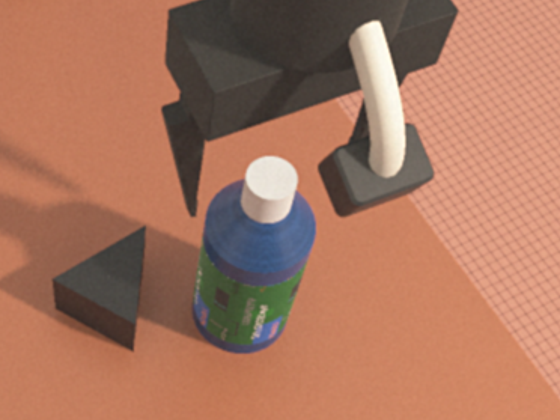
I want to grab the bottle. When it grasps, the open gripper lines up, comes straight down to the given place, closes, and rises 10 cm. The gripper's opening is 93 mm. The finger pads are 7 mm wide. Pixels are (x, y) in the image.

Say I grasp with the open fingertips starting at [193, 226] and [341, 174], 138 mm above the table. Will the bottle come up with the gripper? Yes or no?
Yes
